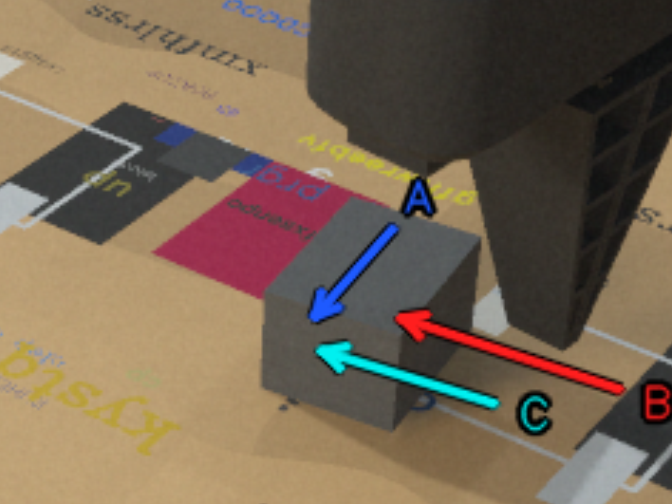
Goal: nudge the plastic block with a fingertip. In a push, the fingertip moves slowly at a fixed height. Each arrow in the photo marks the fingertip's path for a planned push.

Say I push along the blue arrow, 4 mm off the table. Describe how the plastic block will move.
It slides, and turns counterclockwise by about 30° (seen from above).
